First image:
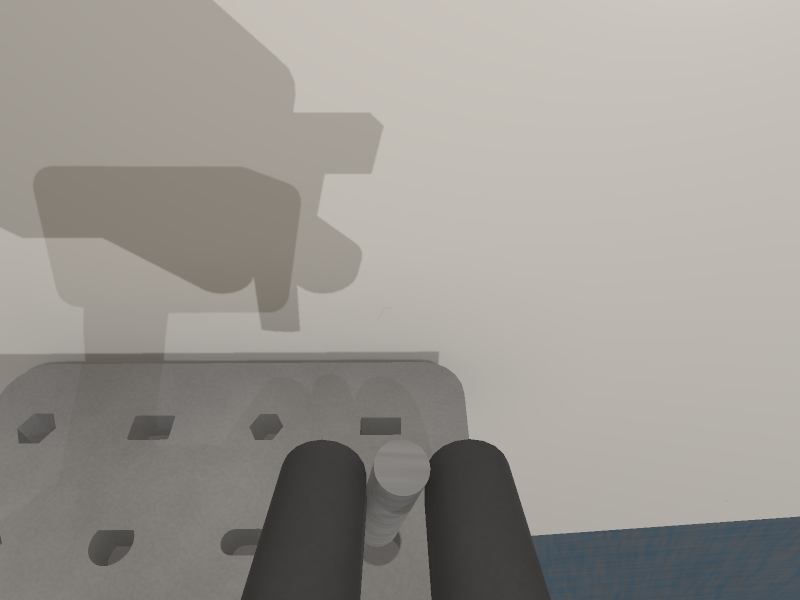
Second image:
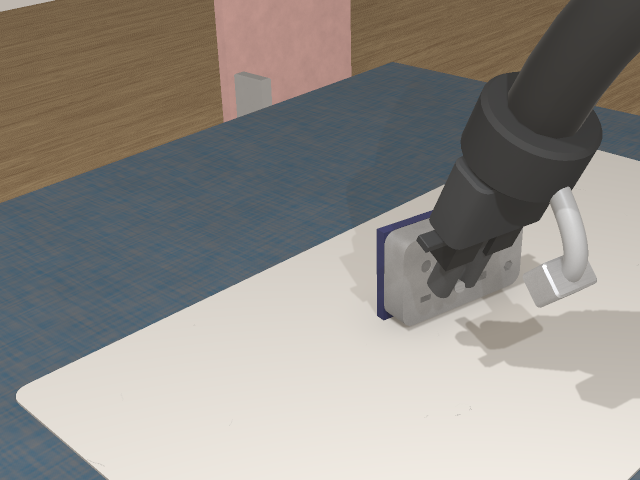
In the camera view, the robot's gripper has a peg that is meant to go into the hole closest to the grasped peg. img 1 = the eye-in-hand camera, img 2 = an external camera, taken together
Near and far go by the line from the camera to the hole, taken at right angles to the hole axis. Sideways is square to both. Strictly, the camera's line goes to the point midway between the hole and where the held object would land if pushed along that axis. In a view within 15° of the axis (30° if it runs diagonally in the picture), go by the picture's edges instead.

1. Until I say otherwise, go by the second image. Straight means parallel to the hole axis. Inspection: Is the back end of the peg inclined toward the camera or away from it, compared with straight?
The back end is inclined 10° toward the camera.
